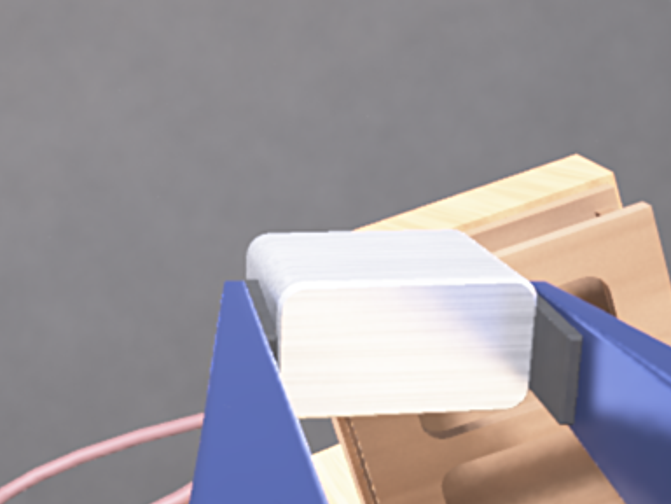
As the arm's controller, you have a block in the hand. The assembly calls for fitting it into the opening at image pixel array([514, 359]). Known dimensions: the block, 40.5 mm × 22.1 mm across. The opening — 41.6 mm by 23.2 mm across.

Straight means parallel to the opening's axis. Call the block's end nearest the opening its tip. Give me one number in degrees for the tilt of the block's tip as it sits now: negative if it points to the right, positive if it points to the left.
+3°

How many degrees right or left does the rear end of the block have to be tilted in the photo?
3° left.

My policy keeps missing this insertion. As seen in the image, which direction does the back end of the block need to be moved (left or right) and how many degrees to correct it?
Left, 3 degrees

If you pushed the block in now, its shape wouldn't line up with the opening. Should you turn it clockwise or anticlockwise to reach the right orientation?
Turn it anticlockwise.

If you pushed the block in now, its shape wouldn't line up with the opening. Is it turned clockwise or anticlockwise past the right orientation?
It's turned clockwise past it.

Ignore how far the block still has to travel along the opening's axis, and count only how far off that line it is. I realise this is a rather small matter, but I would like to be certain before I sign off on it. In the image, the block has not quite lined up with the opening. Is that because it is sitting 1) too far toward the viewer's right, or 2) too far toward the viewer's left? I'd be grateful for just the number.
2

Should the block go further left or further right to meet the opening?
right

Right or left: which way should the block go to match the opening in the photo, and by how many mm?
Right, 33 mm

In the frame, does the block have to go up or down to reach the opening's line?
It has to go down in the frame.

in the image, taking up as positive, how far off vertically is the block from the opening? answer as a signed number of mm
+18 mm
